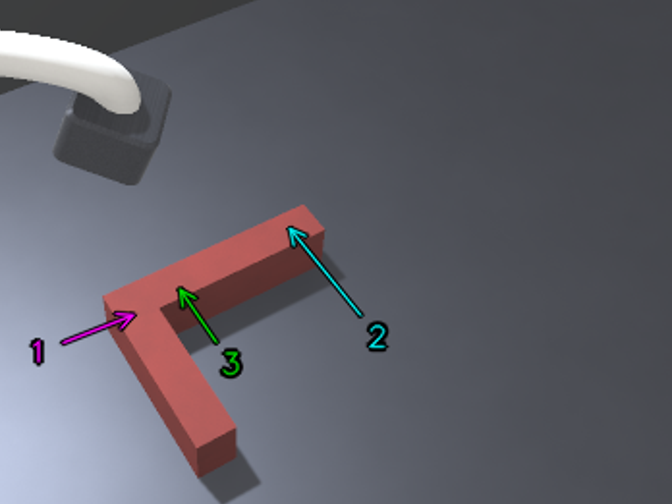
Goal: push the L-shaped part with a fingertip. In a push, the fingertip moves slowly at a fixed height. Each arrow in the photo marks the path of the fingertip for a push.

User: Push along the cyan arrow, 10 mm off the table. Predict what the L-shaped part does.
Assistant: It slides, and turns counterclockwise by about 20° (seen from above).

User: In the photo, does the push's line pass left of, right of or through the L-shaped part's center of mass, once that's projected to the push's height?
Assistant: Right of it

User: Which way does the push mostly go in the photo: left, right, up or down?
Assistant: up
